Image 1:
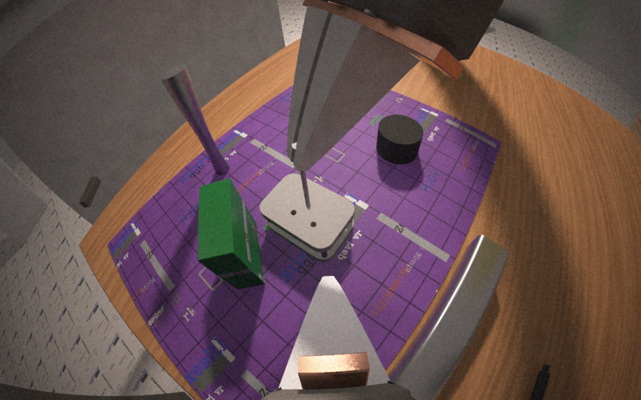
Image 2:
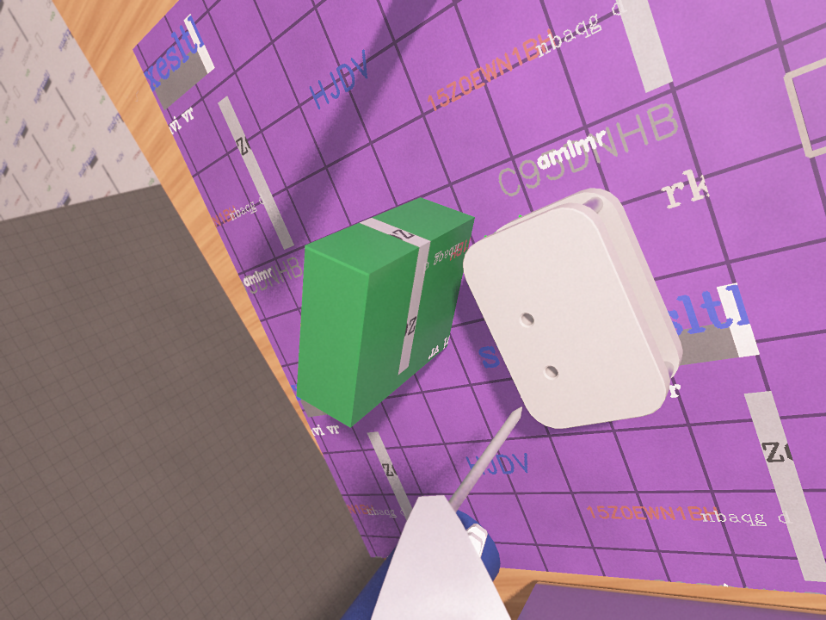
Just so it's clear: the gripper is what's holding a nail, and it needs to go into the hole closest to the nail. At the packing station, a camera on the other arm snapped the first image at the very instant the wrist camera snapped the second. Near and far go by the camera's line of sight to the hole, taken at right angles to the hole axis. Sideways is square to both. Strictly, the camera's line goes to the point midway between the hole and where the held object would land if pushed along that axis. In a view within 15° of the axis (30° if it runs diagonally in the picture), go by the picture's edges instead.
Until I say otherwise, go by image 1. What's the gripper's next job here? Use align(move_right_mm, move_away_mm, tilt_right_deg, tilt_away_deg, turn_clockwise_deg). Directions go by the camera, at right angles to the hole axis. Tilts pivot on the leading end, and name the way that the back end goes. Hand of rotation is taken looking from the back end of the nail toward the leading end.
align(0.6, 0.7, -2, 2, 0)
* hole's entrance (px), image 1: [313, 224]
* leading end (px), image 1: [308, 209]
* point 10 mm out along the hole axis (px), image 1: [311, 218]
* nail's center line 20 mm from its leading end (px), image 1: [306, 193]
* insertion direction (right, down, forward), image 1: [0.08, 0.55, 0.83]
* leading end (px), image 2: [521, 407]
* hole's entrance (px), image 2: [550, 372]
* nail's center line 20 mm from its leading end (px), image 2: [495, 445]
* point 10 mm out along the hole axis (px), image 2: [539, 386]
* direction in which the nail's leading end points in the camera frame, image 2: [0.51, -0.40, 0.76]
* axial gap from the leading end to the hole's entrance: 23.3 mm
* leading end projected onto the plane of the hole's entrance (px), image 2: [548, 373]
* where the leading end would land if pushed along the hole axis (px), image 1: [312, 225]
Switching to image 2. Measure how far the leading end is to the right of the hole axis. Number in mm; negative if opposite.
-0.4
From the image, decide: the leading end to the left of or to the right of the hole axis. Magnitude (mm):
0.4 mm left
